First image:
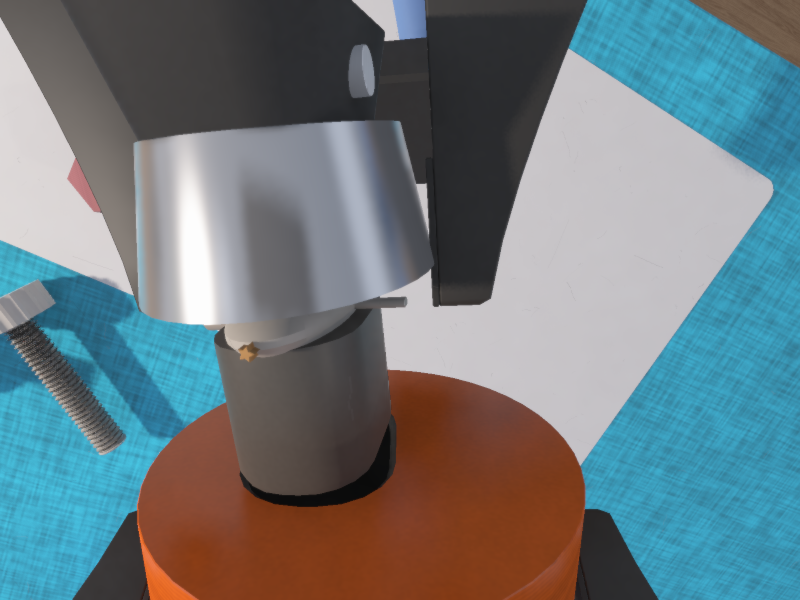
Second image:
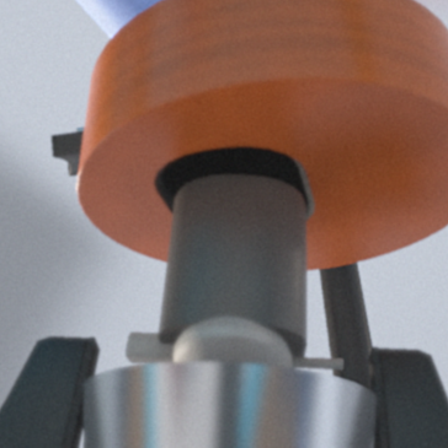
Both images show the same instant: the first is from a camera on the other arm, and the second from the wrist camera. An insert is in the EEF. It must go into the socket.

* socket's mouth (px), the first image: (324, 442)
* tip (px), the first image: (322, 439)
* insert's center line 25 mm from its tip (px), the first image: (299, 285)
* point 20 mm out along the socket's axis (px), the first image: (318, 325)
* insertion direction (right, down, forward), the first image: [0.00, 0.96, 0.29]
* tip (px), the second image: (241, 214)
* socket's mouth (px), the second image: (238, 198)
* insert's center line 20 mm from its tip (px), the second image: (234, 345)
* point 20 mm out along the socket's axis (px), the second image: (242, 327)
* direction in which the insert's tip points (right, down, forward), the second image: [0.04, -0.82, 0.58]
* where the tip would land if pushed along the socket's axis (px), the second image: (241, 204)
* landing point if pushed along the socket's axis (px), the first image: (322, 450)

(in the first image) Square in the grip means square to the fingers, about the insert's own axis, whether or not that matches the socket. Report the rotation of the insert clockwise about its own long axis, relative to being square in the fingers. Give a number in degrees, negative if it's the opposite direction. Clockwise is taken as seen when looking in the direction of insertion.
0.0

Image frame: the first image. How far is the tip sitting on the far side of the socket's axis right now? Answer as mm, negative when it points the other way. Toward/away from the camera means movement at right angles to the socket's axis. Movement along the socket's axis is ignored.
-2

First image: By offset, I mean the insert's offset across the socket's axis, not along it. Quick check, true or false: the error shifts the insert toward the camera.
True

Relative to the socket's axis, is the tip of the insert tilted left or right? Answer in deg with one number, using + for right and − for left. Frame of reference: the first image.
5.1

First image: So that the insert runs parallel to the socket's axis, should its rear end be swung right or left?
right

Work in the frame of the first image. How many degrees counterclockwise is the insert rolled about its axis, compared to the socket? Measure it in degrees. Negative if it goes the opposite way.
-10.0

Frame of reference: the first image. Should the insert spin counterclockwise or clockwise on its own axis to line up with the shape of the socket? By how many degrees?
counterclockwise, 10.0°

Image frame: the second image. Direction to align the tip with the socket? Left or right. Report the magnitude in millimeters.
0 mm
